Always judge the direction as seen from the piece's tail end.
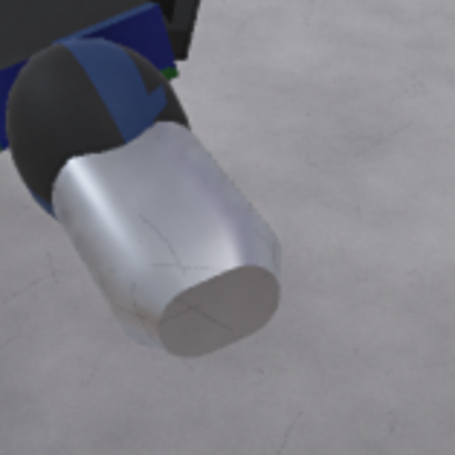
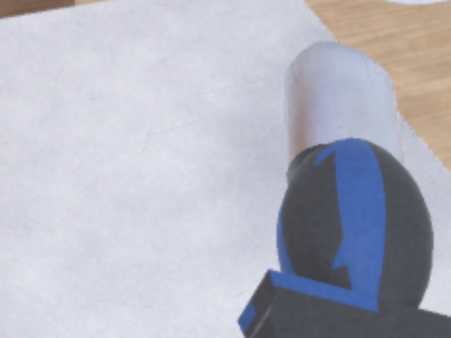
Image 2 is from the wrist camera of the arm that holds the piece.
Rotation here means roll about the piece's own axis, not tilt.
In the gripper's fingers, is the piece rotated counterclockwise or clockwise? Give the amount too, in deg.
19 deg clockwise

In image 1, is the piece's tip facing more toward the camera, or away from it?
Toward
